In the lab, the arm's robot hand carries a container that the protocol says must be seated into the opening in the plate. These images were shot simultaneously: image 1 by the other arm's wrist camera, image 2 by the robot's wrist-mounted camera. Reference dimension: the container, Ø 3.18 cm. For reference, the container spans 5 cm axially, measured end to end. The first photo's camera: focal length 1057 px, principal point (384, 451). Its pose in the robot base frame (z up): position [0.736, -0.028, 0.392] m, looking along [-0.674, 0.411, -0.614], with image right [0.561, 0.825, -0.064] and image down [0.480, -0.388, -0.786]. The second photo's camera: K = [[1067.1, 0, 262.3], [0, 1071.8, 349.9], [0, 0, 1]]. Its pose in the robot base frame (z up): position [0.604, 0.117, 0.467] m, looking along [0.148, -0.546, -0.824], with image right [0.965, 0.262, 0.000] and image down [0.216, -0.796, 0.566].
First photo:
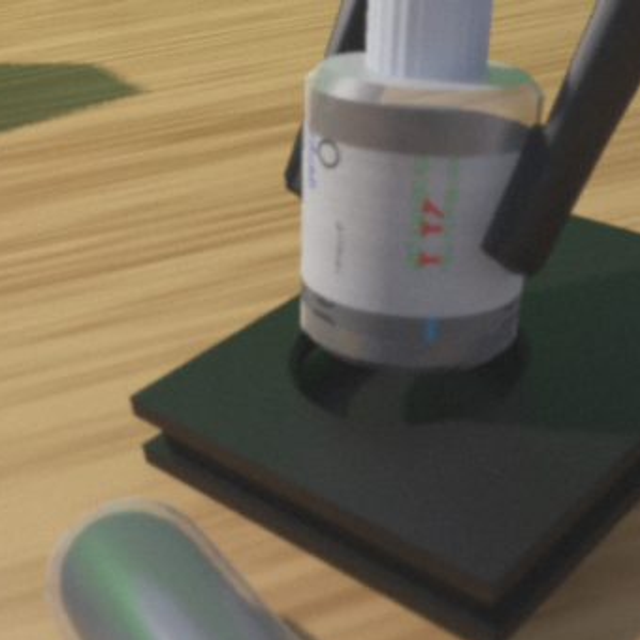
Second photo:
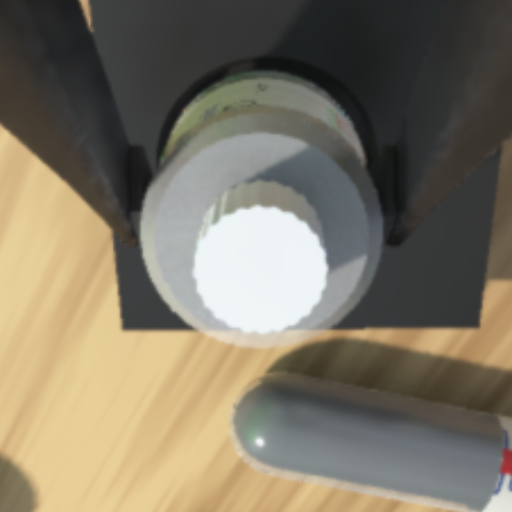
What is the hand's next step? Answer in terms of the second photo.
Swing the container's back end 11 deg away from the viewer, pivoting on its leading end. Then push it straight in.

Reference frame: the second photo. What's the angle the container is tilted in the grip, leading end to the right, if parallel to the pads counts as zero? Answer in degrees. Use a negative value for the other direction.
1
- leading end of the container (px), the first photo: (407, 334)
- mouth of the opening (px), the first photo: (408, 353)
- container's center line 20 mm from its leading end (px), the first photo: (416, 202)
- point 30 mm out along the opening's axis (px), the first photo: (397, 162)
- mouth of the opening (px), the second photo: (267, 165)
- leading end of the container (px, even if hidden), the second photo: (264, 170)
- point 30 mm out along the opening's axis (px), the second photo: (268, 256)
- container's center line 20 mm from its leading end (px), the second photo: (262, 203)
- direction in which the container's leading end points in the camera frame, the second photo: [0.01, -0.40, 0.92]
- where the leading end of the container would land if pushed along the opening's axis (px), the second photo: (264, 162)
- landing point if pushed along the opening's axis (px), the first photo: (408, 350)

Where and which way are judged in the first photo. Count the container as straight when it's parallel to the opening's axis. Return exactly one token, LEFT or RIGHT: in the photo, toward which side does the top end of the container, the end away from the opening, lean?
RIGHT

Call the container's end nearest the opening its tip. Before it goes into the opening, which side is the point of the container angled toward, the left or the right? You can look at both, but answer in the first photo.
It's angled toward the left.
